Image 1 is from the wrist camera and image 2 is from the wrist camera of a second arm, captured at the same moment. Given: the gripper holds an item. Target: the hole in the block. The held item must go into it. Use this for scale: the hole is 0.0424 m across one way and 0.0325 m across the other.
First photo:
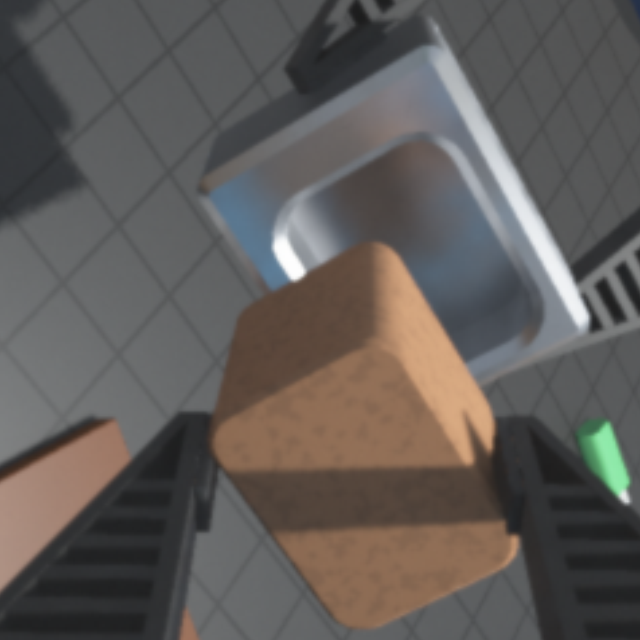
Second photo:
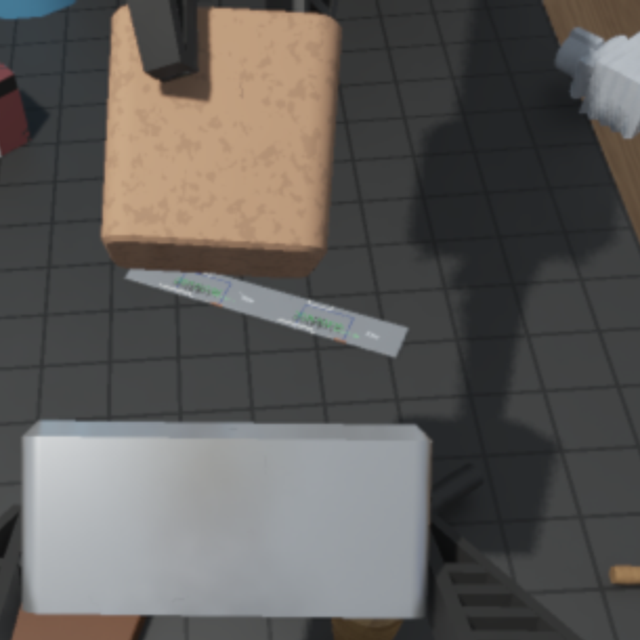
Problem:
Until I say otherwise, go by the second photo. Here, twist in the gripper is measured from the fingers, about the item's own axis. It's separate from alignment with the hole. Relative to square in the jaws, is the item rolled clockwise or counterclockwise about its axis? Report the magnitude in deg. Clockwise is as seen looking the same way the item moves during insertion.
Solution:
Counterclockwise, 32°

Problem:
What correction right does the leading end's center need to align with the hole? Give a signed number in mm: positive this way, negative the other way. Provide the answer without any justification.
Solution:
-1.1

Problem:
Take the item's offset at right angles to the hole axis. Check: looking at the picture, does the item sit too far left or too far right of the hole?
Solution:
Too far right

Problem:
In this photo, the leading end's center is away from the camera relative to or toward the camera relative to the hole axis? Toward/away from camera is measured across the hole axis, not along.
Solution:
Away

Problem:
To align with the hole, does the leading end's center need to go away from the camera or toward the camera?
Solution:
Toward

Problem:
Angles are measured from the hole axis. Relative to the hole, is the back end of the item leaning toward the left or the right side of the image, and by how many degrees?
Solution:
Toward the right side, 3 degrees

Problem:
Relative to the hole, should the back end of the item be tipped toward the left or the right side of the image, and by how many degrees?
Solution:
Toward the left side, 3 degrees
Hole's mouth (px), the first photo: (411, 276)
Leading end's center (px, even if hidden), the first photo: (364, 372)
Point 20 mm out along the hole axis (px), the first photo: (417, 325)
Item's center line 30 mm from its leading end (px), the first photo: (365, 468)
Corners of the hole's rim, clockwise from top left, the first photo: (268, 223), (434, 127), (547, 327), (390, 407)
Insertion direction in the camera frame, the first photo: [0.02, -0.48, 0.88]
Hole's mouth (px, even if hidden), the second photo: (204, 425)
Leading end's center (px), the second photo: (212, 261)
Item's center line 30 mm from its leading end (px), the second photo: (223, 87)
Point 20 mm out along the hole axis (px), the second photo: (206, 306)
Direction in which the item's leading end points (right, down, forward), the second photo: [-0.06, 1.00, 0.08]
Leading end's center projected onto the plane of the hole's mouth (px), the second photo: (210, 426)
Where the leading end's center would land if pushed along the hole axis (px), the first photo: (362, 295)

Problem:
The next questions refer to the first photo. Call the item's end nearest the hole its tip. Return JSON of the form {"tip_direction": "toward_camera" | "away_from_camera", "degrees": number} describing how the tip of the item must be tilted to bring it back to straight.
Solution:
{"tip_direction": "toward_camera", "degrees": 3}

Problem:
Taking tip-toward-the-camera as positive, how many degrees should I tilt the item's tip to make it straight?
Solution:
3 degrees
